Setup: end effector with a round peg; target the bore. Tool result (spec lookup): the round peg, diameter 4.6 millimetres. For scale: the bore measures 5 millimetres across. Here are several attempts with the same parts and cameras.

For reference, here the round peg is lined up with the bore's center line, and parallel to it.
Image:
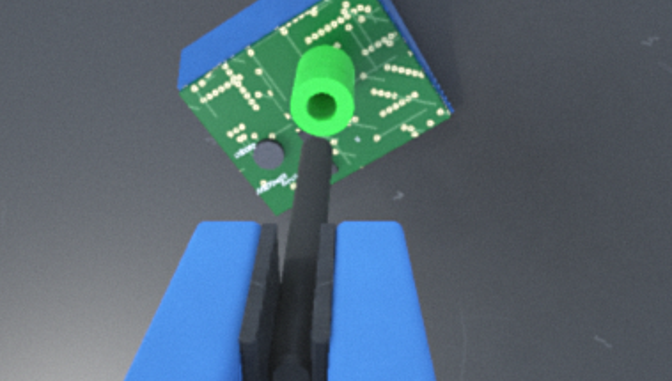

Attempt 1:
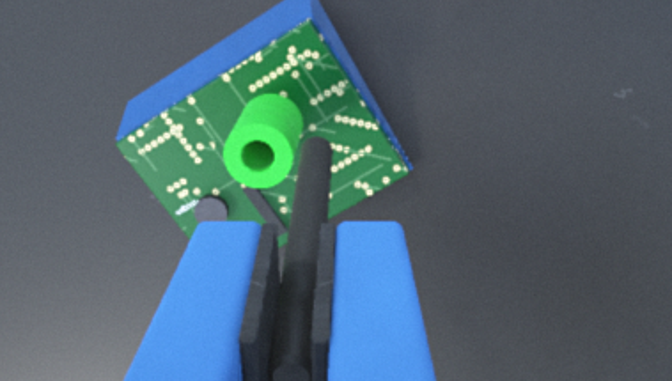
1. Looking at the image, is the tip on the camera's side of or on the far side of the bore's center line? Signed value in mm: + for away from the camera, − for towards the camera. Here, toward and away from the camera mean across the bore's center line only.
-5
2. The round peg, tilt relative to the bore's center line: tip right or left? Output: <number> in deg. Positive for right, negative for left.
-4
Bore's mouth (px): [257, 156]

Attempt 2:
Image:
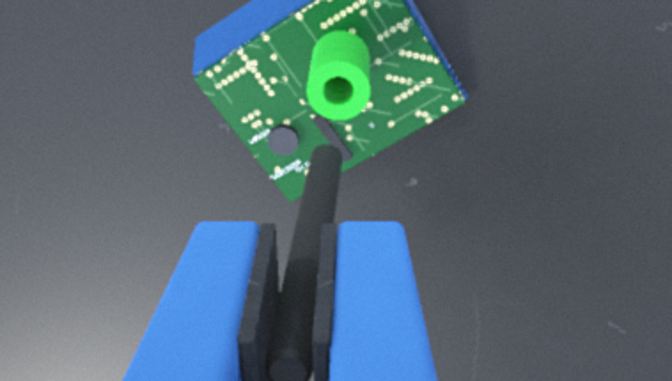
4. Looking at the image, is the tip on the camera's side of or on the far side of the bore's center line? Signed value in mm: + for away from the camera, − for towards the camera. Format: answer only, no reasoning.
3
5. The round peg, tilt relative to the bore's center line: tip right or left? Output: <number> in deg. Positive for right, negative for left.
2
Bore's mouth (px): [338, 91]

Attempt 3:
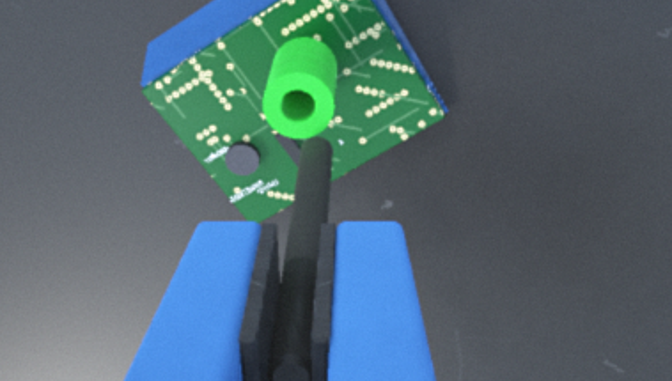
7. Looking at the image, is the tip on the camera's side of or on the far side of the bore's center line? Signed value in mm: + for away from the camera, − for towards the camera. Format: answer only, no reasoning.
6
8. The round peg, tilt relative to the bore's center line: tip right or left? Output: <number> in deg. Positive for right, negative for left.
0
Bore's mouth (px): [298, 106]

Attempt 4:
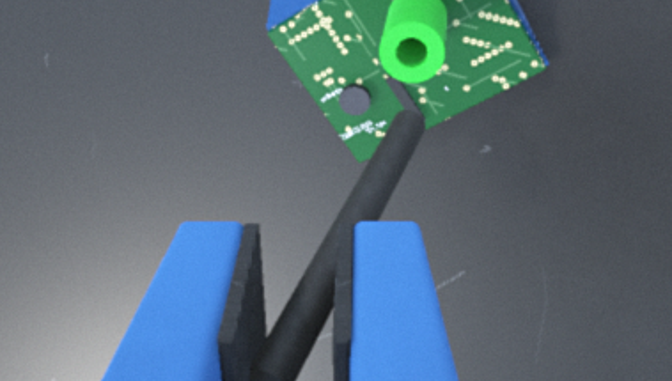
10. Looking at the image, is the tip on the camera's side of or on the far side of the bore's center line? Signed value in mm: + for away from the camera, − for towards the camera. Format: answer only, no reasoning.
2
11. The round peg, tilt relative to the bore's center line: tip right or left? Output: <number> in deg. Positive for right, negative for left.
12
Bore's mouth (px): [411, 52]

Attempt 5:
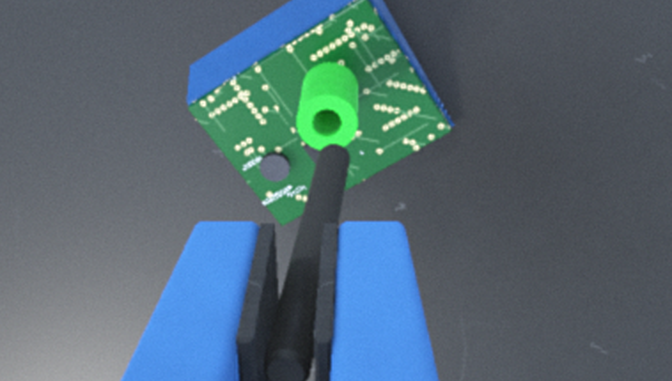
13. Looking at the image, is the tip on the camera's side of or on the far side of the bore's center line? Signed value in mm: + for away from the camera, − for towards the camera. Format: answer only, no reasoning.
-3
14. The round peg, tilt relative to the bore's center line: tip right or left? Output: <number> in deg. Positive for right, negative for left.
4
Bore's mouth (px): [327, 123]

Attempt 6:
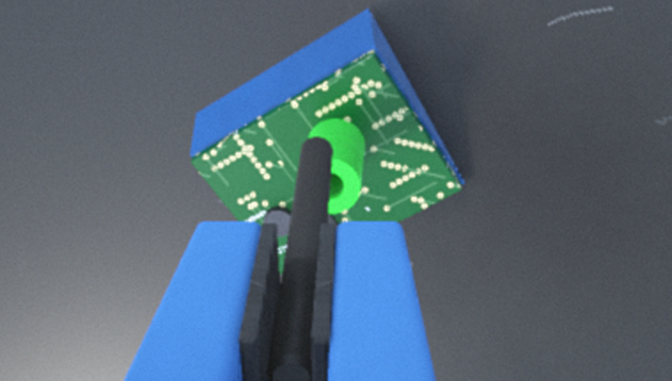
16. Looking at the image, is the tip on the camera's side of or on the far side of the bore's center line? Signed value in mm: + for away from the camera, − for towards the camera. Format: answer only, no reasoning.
-11
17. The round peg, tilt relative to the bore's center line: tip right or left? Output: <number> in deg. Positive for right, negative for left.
-3
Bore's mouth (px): [329, 186]

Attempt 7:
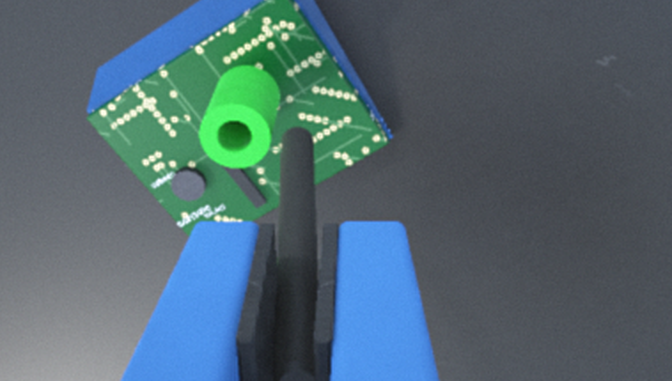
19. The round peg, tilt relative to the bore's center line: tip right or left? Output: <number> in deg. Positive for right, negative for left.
-5
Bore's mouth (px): [235, 136]
